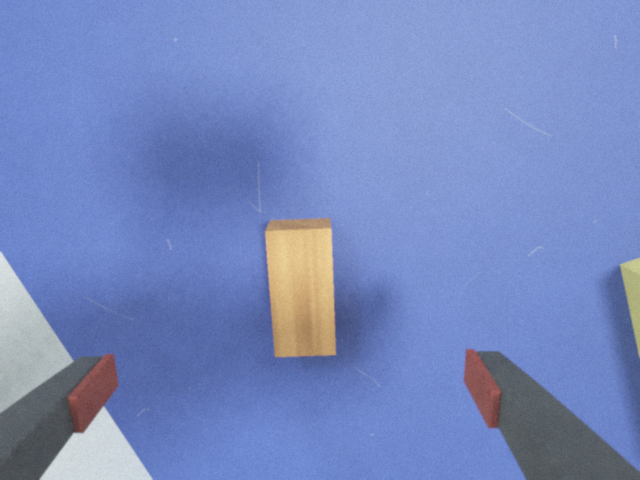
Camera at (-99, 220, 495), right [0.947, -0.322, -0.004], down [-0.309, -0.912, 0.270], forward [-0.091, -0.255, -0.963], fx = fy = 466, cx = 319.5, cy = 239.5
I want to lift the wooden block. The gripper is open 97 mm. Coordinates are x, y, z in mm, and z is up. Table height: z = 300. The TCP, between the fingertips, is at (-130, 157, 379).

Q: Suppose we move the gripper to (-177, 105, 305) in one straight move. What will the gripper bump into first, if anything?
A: Nothing

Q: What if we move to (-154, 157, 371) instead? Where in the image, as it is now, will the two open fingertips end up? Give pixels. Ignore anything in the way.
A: (57, 376) and (378, 372)

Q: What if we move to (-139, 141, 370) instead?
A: (124, 405) and (438, 401)

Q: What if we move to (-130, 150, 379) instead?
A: (127, 392) and (469, 387)

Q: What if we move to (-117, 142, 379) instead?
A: (181, 402) and (521, 397)
